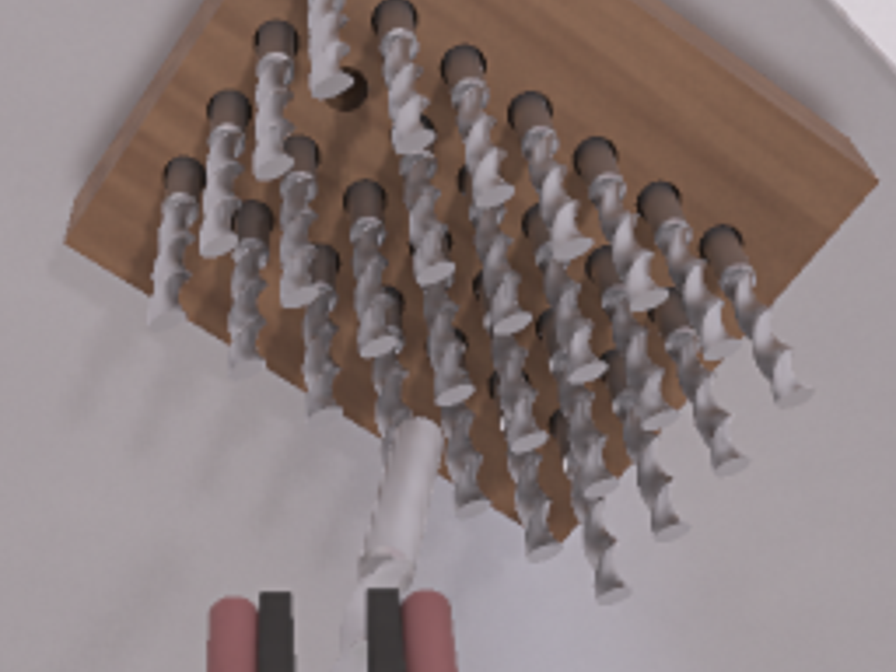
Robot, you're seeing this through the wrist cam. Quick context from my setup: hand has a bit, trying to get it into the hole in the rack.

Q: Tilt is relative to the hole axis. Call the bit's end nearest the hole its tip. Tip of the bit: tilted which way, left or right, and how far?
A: 8° to the right
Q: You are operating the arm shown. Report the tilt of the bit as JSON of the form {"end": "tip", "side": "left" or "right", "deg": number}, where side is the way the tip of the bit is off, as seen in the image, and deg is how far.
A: {"end": "tip", "side": "right", "deg": 8}
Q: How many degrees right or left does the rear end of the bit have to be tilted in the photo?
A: 8° right.
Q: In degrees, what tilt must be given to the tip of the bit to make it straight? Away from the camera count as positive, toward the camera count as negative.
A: -6°
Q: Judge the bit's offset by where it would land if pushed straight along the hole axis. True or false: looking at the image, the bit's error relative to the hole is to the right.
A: True
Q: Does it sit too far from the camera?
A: Yes.
